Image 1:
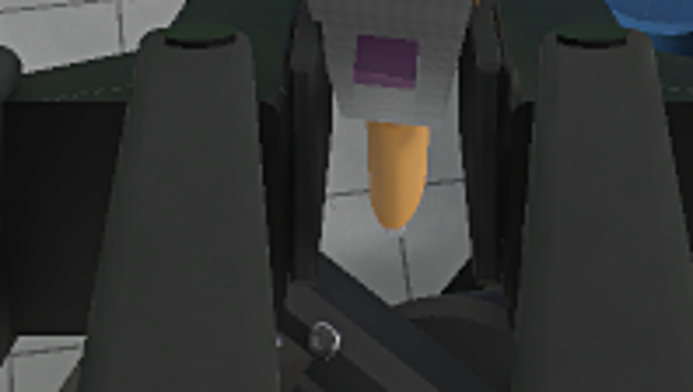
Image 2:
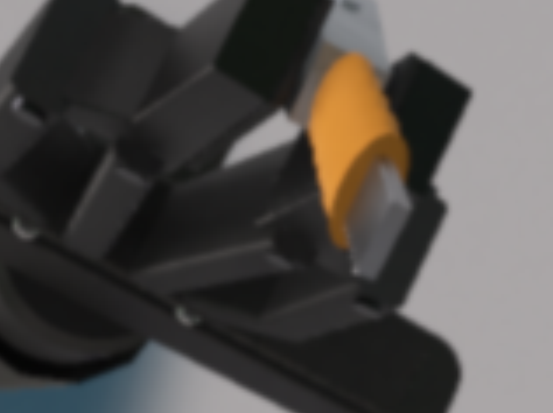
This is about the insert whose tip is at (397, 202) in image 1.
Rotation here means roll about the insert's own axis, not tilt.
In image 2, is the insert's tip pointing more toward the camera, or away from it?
toward
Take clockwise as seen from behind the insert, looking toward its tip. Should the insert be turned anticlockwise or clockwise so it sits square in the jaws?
anticlockwise
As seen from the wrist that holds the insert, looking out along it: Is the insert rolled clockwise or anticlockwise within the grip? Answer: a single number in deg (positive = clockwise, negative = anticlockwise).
7
